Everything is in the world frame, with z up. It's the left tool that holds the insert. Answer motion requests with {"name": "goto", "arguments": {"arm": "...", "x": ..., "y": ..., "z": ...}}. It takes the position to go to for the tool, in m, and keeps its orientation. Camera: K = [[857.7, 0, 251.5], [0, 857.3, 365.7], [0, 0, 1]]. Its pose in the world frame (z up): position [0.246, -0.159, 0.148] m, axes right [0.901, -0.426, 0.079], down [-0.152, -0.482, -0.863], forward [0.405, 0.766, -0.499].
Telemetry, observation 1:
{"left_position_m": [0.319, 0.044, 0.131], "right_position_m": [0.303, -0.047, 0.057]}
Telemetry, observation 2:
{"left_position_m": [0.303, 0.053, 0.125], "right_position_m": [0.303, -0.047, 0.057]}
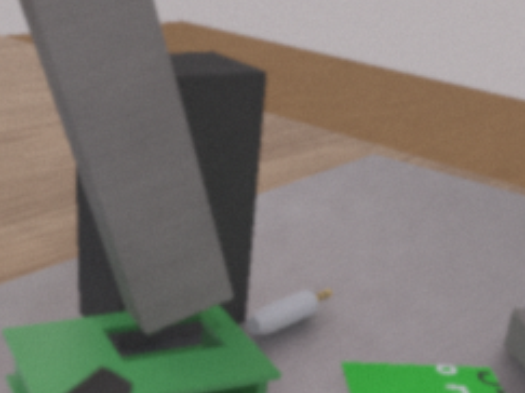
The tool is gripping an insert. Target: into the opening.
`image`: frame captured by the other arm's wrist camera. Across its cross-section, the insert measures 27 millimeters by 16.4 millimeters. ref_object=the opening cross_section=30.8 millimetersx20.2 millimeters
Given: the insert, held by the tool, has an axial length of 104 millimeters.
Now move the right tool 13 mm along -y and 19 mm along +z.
{"name": "goto", "arguments": {"arm": "right", "x": 0.303, "y": -0.060, "z": 0.076}}
